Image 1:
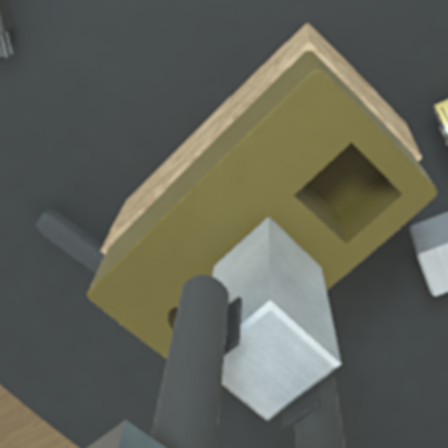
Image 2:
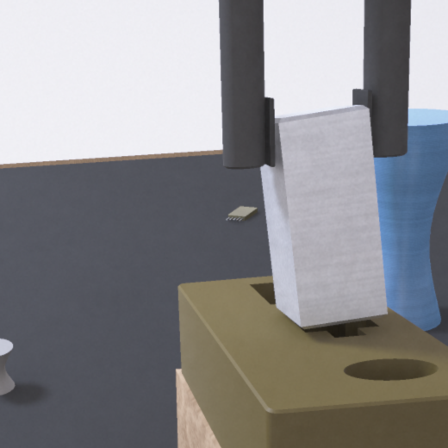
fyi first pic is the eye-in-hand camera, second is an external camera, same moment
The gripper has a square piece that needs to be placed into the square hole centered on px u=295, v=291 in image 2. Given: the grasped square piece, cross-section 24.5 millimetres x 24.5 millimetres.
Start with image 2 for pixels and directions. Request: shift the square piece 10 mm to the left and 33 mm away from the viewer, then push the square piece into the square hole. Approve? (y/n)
No. Tilt the square piece's back end 6° to the right and 2° toward the viewer, pivoting on its tip. Then make that move, and slide it straight in.
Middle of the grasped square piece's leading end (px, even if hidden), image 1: (267, 265)
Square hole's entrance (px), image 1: (348, 194)
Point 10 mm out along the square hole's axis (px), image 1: (353, 207)
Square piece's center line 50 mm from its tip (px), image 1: (268, 344)
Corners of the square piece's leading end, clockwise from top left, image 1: (219, 264), (268, 220), (315, 266), (267, 308)
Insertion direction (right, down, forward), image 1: [0.00, -0.35, 0.94]
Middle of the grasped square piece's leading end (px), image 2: (329, 314)
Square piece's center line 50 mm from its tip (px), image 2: (312, 147)
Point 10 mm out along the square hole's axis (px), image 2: (295, 262)
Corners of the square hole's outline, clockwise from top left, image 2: (249, 284), (318, 278), (346, 298), (270, 304)
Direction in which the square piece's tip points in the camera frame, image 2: [0.16, 0.97, 0.17]
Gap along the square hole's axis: 3 mm
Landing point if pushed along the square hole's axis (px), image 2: (329, 323)
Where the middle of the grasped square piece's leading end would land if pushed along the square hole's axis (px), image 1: (267, 261)
